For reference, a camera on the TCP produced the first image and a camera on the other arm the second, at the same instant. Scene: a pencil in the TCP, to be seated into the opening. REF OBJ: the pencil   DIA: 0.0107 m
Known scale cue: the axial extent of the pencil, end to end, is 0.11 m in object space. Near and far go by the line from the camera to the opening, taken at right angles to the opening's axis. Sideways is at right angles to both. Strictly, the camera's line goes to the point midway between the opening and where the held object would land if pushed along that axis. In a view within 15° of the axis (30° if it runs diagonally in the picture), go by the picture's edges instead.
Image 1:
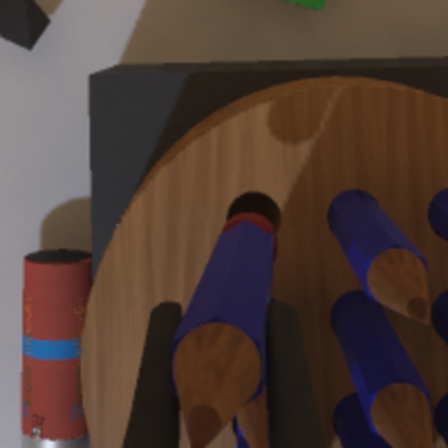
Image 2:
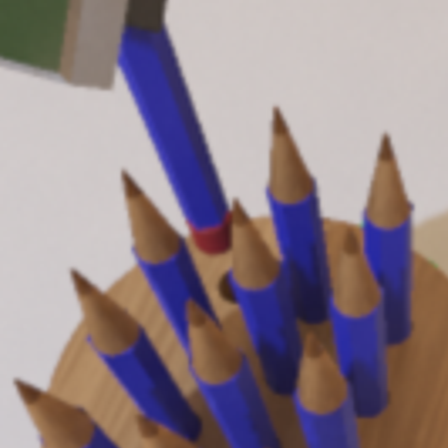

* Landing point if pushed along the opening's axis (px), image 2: (233, 284)
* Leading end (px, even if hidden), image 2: (217, 239)
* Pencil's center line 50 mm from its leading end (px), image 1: (235, 296)
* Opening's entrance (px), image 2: (239, 285)
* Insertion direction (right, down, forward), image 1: [0.00, 0.03, 1.00]
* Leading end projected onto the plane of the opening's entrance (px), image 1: (246, 219)
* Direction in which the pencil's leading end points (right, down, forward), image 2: [0.04, 0.46, 0.89]
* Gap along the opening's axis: 2.2 cm
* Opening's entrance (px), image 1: (253, 218)
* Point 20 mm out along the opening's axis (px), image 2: (225, 245)
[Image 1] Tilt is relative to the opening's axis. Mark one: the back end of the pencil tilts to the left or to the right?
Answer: left
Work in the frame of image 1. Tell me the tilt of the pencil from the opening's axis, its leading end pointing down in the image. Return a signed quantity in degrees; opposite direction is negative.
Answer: 2.6
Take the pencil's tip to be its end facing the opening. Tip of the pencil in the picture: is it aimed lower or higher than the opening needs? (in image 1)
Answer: lower
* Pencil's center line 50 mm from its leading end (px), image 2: (158, 87)
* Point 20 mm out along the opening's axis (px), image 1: (256, 238)
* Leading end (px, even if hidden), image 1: (248, 241)
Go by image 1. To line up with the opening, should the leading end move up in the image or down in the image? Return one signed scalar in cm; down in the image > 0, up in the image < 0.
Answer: 0.0
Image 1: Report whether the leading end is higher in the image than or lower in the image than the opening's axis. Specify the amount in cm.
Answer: 0.0 cm
